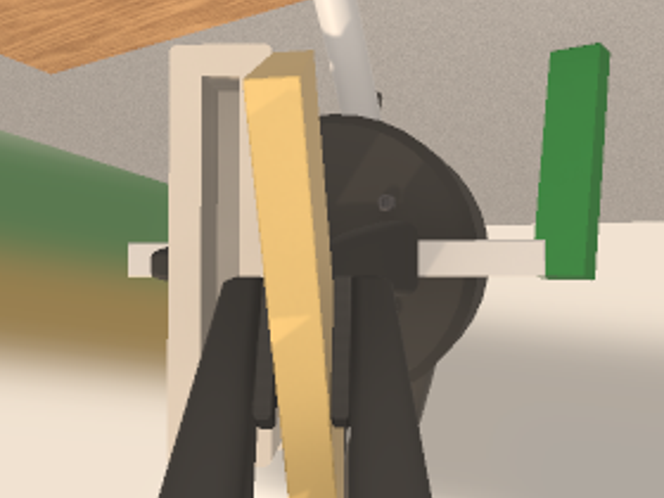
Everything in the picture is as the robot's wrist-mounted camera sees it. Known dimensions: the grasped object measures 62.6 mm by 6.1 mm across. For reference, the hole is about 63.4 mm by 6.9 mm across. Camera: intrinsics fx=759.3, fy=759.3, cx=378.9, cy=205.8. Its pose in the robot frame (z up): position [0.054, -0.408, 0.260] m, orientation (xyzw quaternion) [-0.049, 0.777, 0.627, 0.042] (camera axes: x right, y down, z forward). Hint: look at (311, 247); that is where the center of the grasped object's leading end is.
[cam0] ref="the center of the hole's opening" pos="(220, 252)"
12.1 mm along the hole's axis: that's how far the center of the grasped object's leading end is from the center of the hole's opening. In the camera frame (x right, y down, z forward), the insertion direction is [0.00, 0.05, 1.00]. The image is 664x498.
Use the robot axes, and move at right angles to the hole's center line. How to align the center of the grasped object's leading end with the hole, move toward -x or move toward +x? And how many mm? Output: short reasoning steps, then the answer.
Move to the right ≈ -17.2 mm, along [-0.99, -0.02, -0.13]
Move toward the bottom of the picture ≈ 0.9 mm, along [-0.13, 0.16, 0.98]
x: -17.2 × -0.99 + 0.9 × -0.13 = 16.9 mm
Answer: +x, 16.9 mm
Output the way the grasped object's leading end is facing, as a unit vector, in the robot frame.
[0.08, 0.88, -0.47]
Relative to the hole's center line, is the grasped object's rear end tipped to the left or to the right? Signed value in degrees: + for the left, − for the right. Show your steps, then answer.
Leading end at (311, 247)
30 mm back along its center line: (299, 327)
If it were straight, that would be at (289, 248)
The difference has a component of 9.4 px to the right
At about 8.14 px/mm, that's 9.4 / 8.14 = 1.2 mm
Its rear end leans asin(1.2 / 30) = 2° that way, so its leading end points to the left
Answer: -2
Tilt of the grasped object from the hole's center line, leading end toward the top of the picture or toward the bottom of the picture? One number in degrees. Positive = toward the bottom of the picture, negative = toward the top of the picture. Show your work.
Leading end at (311, 247)
30 mm back along its center line: (299, 327)
If it were straight, that would be at (289, 248)
The difference has a component of 80.1 px toward the bottom of the picture
At about 8.18 px/mm, that's 80.1 / 8.18 = 9.8 mm
Its rear end leans asin(9.8 / 30) = 19° that way, so its leading end points toward the top of the picture
Answer: -19
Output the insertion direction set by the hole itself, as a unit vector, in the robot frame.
[0.00, 0.99, -0.16]
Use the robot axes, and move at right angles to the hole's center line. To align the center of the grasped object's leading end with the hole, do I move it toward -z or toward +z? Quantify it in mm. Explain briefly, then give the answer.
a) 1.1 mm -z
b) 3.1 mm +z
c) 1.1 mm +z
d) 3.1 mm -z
Move to the right ≈ -17.2 mm, along [-0.99, -0.02, -0.13]
Move toward the bottom of the picture ≈ 0.9 mm, along [-0.13, 0.16, 0.98]
z: -17.2 × -0.13 + 0.9 × 0.98 = 3.1 mm
Answer: b
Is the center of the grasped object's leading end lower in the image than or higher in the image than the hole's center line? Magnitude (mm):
higher, 0.9 mm
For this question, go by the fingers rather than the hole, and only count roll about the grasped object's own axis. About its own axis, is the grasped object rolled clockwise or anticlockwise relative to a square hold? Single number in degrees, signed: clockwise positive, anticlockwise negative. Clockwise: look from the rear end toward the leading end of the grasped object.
-3
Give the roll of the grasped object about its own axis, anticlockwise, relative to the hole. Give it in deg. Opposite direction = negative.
3
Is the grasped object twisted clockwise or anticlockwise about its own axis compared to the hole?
anticlockwise
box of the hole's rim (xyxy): [199, 75, 240, 434]
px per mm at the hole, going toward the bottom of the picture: 5.7
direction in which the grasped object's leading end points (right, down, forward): [-0.04, -0.28, 0.96]
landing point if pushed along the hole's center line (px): (317, 247)
